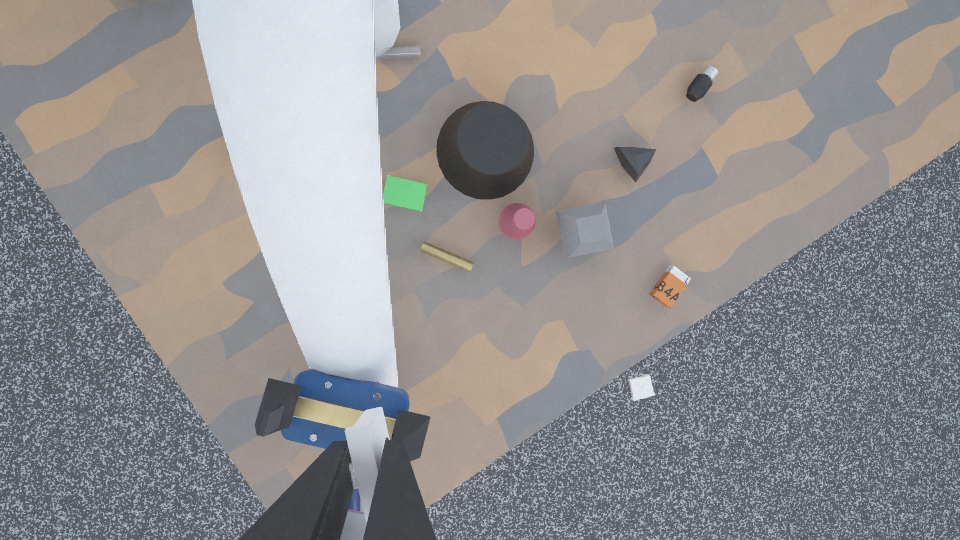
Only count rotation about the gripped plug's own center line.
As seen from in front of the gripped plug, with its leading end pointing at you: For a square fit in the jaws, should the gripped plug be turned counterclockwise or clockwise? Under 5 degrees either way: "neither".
Counterclockwise
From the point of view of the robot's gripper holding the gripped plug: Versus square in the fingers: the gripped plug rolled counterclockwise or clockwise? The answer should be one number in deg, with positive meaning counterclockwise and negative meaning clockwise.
12
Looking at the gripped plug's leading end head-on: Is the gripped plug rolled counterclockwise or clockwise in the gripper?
Clockwise
